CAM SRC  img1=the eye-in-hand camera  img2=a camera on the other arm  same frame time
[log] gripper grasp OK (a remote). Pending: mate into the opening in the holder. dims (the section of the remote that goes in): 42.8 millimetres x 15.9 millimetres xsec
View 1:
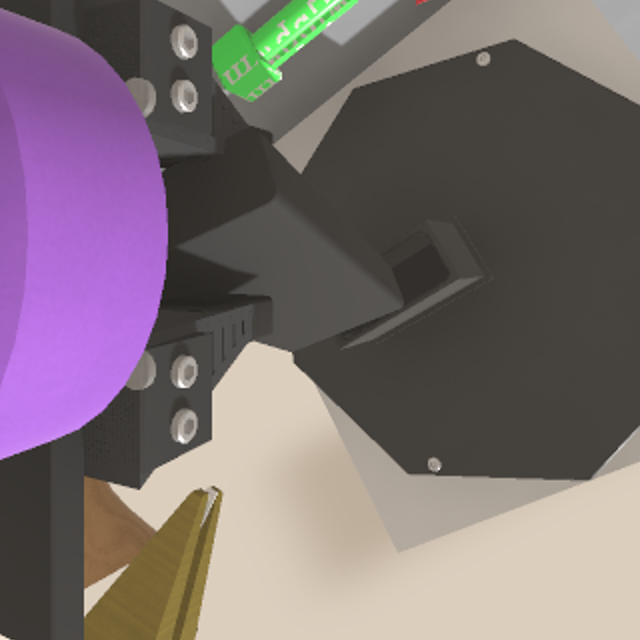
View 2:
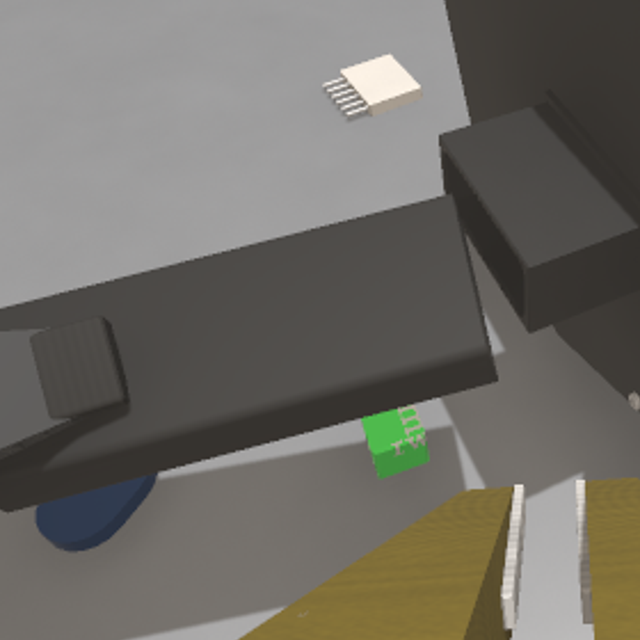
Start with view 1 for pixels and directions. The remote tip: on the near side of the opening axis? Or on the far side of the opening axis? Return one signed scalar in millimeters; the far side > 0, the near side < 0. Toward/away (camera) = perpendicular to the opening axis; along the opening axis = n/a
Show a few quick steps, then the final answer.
View 1: leading end at x=337, y=308, opening at x=381, y=287
View 2: leading end at x=474, y=284, opening at x=481, y=231
Let g be the gap along the axis, d the offset away from view 1's camera, and s the offset downward in view 1
s ≈ 4.7 mm
In view 1 it looks 15.2 mm out along the axis: 0.38 g + 0.92 d - 0.03 s = 15.2
In view 2 it looks 5.2 mm out along the axis: 0.96 g - 0.1 d - 0.24 s = 5.2
Solving: g = 8.0 mm, d = 13.4 mm
So: +13.4
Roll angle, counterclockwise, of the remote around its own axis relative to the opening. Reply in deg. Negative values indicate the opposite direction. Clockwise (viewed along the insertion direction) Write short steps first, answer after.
Across its leading end, its midline runs from x=280, y=331 to x=397, y=283
Matched to the opening, that would run from x=282, y=337 to x=394, y=277
So it's rolled about 6° clockwise
So: -6
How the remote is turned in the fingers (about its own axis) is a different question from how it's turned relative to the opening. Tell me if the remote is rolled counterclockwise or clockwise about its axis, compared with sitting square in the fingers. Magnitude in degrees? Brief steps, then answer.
Across its leading end, its midline runs from x=280, y=331 to x=397, y=283
Square in the fingers, that would run from x=278, y=305 to x=401, y=311
So it's rolled about 25° counterclockwise
So: Counterclockwise, 25 deg
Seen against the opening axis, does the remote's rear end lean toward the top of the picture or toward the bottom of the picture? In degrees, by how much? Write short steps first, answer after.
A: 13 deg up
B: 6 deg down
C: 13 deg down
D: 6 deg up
Leading end at x=337, y=308
50 mm back along its center line: x=279, y=275
If it were straight, that would be at x=252, y=324
The difference has a component of 44.0 px toward the top of the picture
At about 3.87 px/mm, that's 44.0 / 3.87 = 11.4 mm
Its rear end leans asin(11.4 / 50) = 13° that way, so its leading end points toward the bottom of the picture
So: A
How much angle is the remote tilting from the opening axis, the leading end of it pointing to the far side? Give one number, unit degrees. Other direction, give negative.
+11
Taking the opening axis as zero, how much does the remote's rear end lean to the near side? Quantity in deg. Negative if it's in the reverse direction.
+11
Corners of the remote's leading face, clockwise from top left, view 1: x=273, y=310, x=388, y=261, x=406, y=306, x=287, y=354
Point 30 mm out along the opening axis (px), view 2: x=357, y=274
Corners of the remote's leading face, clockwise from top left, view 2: x=451, y=188, x=464, y=230, x=500, y=385, x=487, y=350
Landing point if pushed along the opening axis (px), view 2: x=507, y=272
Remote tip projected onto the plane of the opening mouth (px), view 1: x=347, y=306
